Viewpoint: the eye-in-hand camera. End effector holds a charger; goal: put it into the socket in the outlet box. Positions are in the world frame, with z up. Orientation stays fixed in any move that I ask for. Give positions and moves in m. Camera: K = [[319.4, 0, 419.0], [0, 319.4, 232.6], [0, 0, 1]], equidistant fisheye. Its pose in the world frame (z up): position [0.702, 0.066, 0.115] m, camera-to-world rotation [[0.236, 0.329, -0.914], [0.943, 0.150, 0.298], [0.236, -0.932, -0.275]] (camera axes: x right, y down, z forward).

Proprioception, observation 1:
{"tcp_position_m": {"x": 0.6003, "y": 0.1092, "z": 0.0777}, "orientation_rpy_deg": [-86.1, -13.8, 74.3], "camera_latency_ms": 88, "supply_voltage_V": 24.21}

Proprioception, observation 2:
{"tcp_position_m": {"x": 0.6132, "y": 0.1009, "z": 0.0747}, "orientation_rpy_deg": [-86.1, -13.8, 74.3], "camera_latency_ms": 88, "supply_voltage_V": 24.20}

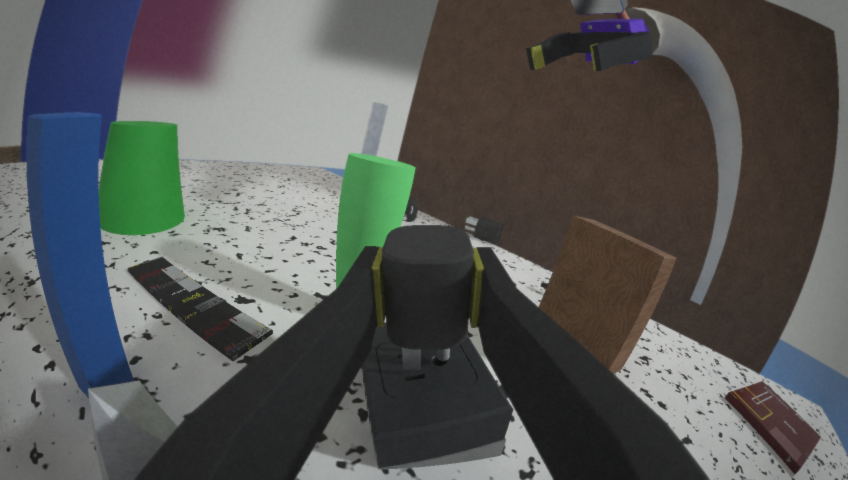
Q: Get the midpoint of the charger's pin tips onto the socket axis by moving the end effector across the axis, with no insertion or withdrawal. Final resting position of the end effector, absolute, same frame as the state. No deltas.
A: {"x": 0.6134, "y": 0.0998, "z": 0.0744}

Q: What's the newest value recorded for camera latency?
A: 88 ms
